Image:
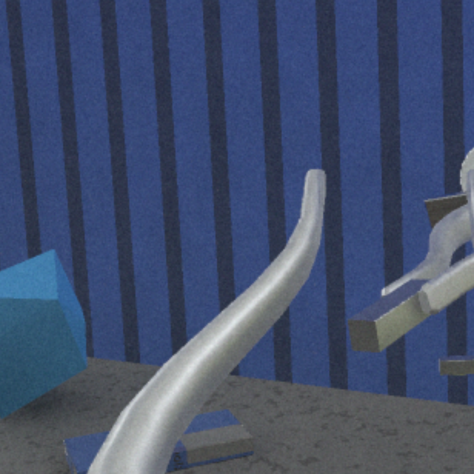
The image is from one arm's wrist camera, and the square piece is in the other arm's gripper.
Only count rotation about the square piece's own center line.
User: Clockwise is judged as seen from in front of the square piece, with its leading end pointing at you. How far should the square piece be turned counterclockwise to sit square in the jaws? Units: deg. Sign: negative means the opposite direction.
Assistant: 7.5
